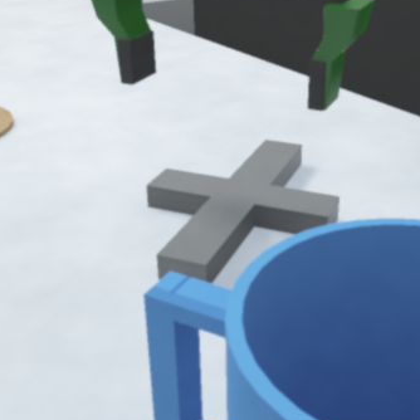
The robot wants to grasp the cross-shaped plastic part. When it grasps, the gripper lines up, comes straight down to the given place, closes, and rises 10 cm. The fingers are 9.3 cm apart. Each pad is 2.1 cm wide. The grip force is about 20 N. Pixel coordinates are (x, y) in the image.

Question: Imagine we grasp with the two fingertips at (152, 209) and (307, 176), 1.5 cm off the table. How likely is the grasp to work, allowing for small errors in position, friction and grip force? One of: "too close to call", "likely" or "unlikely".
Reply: too close to call
